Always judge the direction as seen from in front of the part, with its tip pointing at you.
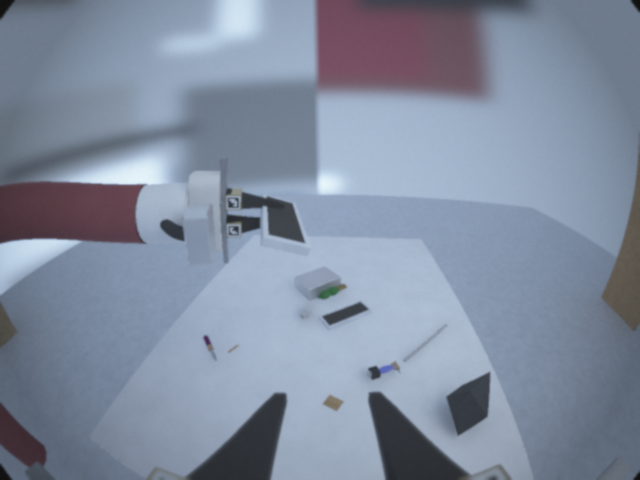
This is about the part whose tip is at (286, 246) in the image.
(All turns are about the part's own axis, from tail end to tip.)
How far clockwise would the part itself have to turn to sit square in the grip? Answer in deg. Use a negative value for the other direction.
-14
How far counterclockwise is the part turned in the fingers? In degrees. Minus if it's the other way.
-14
